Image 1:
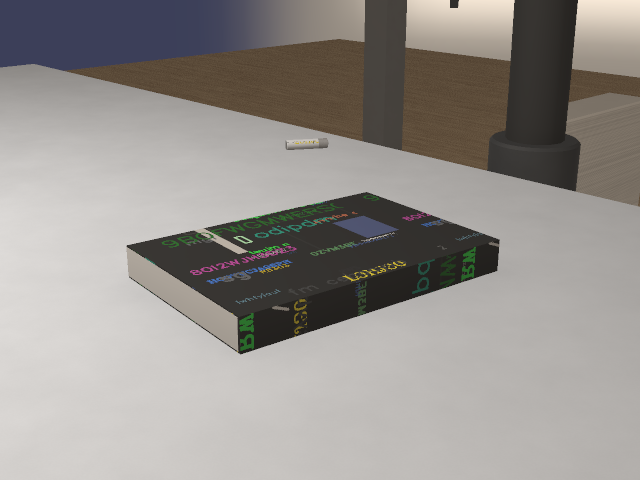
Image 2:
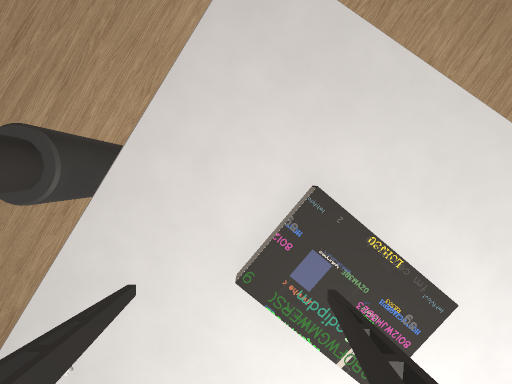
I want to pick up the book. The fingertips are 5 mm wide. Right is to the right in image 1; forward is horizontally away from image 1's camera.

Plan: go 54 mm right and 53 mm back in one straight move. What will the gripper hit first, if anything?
Nothing
